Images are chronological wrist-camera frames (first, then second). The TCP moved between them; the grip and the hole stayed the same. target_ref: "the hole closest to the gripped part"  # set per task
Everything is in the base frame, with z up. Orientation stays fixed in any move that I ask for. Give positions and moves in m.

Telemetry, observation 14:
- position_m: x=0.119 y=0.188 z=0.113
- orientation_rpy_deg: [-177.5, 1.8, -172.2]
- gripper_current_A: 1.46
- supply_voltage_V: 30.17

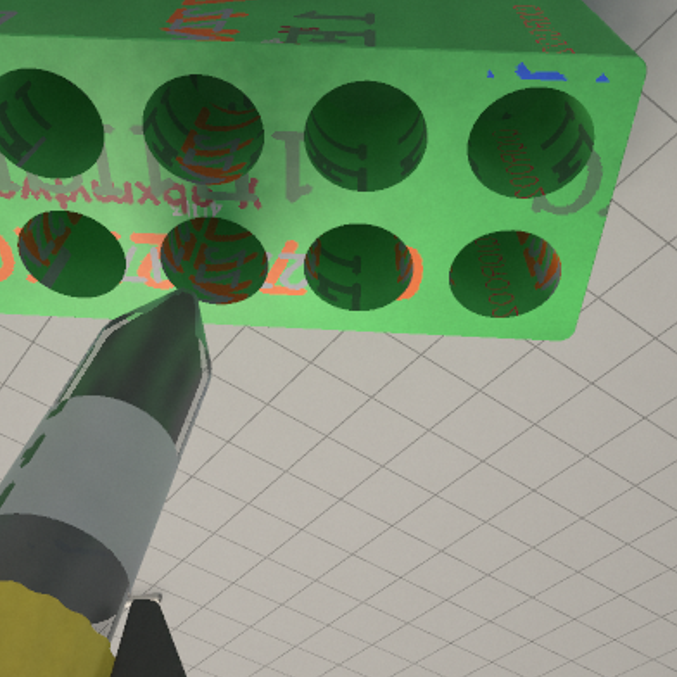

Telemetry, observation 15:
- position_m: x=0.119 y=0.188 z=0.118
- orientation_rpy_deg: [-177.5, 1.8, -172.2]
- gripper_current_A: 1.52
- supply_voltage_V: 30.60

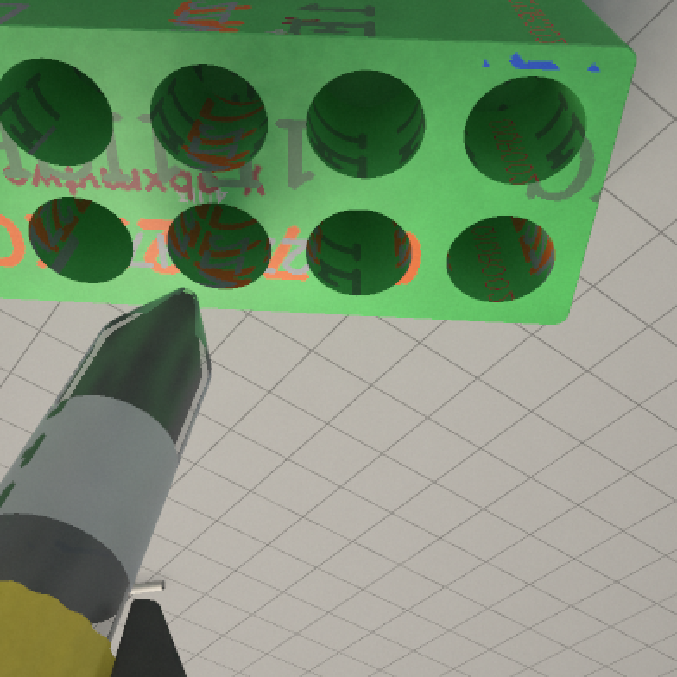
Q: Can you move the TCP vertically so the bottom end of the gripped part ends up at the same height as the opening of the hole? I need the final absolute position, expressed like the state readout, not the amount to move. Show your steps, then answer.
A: Now at x=0.119 y=0.188 z=0.118
Move by x=0.000 y=0.000 z=-0.013
x: 0.119 + 0.000 = 0.119
y: 0.188 + 0.000 = 0.188
z: 0.118 - 0.013 = 0.105
So: x=0.119 y=0.188 z=0.105
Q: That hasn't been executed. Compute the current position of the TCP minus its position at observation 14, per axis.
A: x=0.000 y=0.000 z=0.005
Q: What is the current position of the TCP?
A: x=0.119 y=0.188 z=0.118
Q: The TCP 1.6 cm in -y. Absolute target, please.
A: x=0.119 y=0.172 z=0.118
